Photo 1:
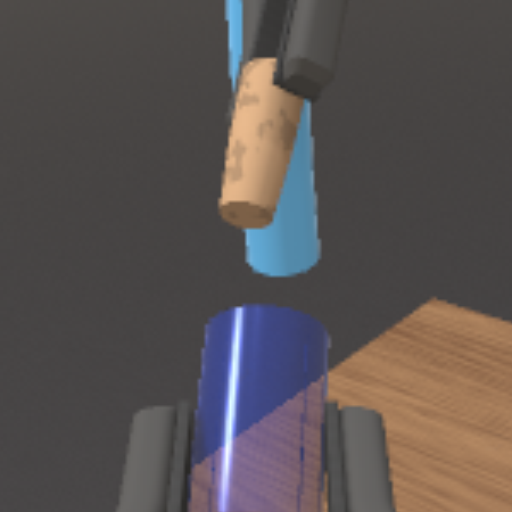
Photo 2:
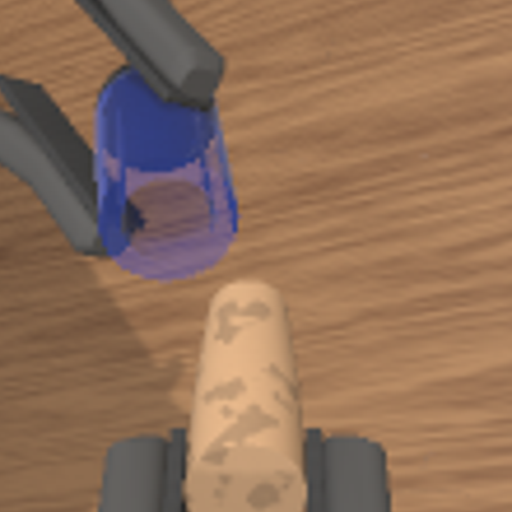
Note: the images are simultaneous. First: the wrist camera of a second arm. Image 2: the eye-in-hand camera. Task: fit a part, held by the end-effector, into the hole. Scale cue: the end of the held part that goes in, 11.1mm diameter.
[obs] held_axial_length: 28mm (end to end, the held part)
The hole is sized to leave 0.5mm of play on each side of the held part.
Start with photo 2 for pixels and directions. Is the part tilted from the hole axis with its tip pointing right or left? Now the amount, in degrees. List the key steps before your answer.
Tip at x=248, y=313
20 mm back along its center line: x=246, y=434
If it were straight, that would be at x=269, y=424
The difference has a component of 24.3 px left
At about 10.01 px/mm, that's 24.3 / 10.01 = 2.4 mm
Its tail end leans asin(2.4 / 20) = 7° that way, so its tip points right
Final answer: Right, 7 deg
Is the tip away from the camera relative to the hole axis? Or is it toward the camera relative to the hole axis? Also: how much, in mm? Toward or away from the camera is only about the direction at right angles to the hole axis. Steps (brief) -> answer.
Photo 2: tip at x=248, y=313, hole at x=168, y=220
Photo 1: tip at x=246, y=215, hole at x=267, y=335
Let g be the gap along the axis, d the offset away from photo 2's camera, and s the offset to the right in photo 2
s ≈ 7.7 mm
In photo 2 it looks 11.4 mm out along the axis: 0.5 g + 0.87 d - 0.04 s = 11.4
In photo 1 it looks 19.0 mm out along the axis: 0.89 g - 0.26 d - 0.39 s = 19.0
Solving: g = 24.5 mm, d = -0.6 mm
Final answer: Toward, 0.6 mm
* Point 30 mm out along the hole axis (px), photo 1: x=279, y=169
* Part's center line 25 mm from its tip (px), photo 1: x=271, y=93
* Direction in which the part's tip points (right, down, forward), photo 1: [-0.17, 0.83, -0.52]
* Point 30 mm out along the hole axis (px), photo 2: x=184, y=357
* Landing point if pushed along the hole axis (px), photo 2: x=228, y=205
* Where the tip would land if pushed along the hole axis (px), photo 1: x=233, y=351
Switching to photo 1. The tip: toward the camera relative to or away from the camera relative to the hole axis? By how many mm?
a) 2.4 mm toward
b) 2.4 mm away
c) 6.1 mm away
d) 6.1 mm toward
c
